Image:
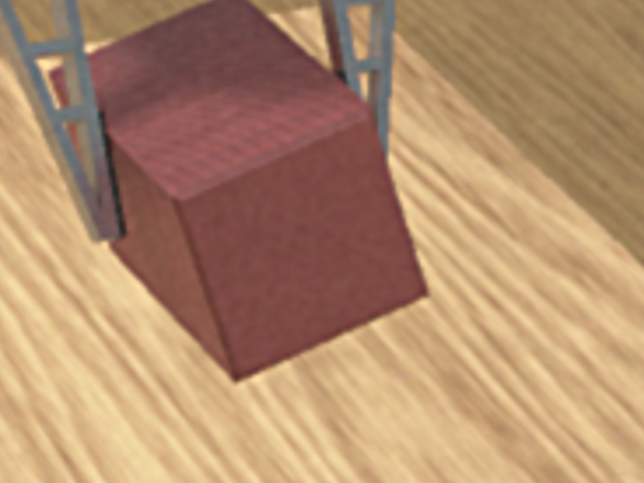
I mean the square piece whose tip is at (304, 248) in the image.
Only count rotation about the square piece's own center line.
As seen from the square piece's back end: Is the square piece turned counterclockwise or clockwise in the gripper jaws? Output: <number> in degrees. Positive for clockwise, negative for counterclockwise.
+15.2

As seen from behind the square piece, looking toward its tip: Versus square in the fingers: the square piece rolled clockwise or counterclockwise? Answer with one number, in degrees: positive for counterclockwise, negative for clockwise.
-15.2

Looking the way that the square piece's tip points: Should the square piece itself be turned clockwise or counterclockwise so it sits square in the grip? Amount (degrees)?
Counterclockwise, 15.2°

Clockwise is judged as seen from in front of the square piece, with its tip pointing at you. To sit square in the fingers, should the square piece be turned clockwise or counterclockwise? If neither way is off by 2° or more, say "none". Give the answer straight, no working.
Clockwise
